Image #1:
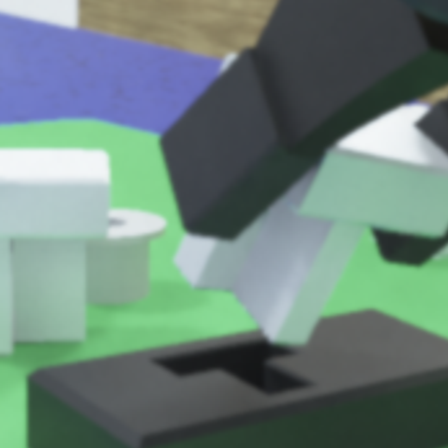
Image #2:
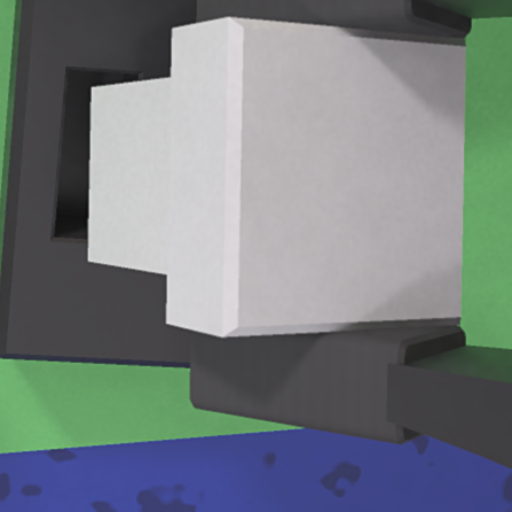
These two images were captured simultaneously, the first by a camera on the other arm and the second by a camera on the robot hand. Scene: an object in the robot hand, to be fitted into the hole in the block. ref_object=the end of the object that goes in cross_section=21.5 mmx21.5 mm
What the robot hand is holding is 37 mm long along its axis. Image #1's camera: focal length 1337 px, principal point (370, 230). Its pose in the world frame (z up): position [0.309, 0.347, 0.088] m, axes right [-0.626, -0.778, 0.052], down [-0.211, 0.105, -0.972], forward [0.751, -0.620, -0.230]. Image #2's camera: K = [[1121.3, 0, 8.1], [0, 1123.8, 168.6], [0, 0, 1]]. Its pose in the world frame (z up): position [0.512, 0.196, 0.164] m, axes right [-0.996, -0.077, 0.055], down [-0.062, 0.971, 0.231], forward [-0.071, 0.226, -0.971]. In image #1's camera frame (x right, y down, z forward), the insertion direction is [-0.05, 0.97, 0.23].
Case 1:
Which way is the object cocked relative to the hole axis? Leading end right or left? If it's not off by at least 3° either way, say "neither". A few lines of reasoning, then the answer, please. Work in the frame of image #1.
Leading end at (253, 308)
30 mm back along its center line: (333, 152)
If it were straight, that would be at (259, 127)
The difference has a component of 73.9 px right
At about 6.37 px/mm, that's 73.9 / 6.37 = 11.6 mm
Its back end leans asin(11.6 / 30) = 23° that way, so its leading end points left
So: left

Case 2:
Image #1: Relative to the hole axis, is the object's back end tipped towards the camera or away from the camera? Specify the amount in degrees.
towards, 9°
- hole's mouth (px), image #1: (250, 367)
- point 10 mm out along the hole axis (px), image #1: (252, 309)
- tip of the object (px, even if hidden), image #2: (159, 175)
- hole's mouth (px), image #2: (146, 161)
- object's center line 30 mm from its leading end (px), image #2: (311, 178)
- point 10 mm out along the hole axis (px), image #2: (160, 178)
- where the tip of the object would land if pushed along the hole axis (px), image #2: (145, 158)
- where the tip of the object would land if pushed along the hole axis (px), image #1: (251, 367)
